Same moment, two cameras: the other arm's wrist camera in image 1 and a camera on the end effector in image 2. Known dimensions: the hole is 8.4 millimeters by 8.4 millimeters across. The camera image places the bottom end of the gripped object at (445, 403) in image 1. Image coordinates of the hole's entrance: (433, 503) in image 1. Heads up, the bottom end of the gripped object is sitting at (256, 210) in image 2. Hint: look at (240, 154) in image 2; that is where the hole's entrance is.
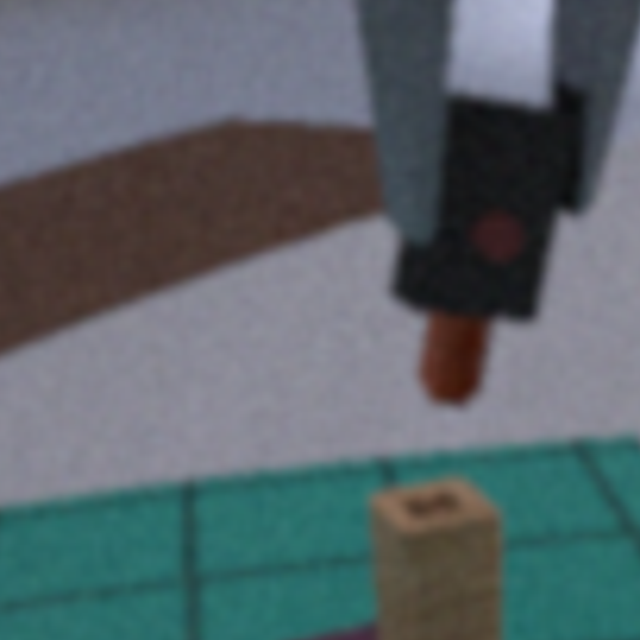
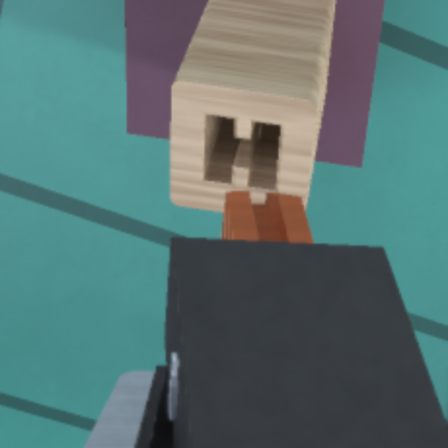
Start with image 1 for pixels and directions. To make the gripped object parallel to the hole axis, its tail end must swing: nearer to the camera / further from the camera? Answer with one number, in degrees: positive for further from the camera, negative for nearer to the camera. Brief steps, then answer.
If it were straight, the gripped object would be seen about 70° from end-on
It's seen about 76° from end-on
Its tail end leans 76 - 70 = 6° further from the camera, so its leading end points nearer to the camera
Answer: -6
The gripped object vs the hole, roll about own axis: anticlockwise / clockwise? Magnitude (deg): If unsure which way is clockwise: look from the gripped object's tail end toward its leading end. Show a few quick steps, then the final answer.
Across its leading end, its midline runs from (431, 402) to (458, 404)
Matched to the hole, that would run from (432, 402) to (458, 404)
So it's rolled about 2° clockwise
Answer: 2° clockwise
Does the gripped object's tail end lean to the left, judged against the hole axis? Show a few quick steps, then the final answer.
Leading end at (445, 403)
30 mm back along its center line: (481, 207)
If it were straight, that would be at (437, 208)
The difference has a component of 44.2 px to the right
At about 7.04 px/mm, that's 44.2 / 7.04 = 6.3 mm
Its tail end leans asin(6.3 / 30) = 12° that way, so its leading end points to the left
Answer: No
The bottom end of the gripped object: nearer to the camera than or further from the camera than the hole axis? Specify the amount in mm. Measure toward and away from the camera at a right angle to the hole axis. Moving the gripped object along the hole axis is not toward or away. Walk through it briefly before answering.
Image 1: leading end at (445, 403), hole at (433, 503)
Image 2: leading end at (256, 210), hole at (240, 154)
Let g be the gap along the axis, d the offset away from image 1's camera, and s the offset to the right in image 1
s ≈ 2.4 mm
In image 1 it looks 15.0 mm out along the axis: 0.91 g + 0.41 d = 15.0
In image 2 it looks 4.9 mm out along the axis: 0.49 g - 0.85 d + 0.17 s = 4.9
Solving: g = 15.0 mm, d = 3.3 mm
Answer: 3.3 mm further
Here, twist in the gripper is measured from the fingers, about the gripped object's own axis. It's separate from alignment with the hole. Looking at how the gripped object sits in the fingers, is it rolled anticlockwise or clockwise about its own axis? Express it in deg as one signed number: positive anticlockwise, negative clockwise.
-12
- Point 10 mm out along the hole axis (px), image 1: (430, 442)
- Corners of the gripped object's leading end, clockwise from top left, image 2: (237, 190), (279, 193), (274, 229), (233, 226)
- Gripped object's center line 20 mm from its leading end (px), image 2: (281, 328)
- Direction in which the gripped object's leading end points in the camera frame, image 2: [-0.23, -0.64, 0.73]
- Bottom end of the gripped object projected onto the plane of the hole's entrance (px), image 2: (272, 141)
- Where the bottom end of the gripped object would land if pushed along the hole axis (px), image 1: (448, 494)
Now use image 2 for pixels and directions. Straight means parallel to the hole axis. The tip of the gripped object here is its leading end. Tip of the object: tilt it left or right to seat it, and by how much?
Right by 13°
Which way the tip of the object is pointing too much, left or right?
It points too much to the left.
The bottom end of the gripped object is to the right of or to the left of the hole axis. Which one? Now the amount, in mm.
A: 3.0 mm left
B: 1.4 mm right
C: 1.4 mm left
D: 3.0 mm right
D
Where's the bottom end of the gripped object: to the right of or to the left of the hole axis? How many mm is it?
3.0 mm right
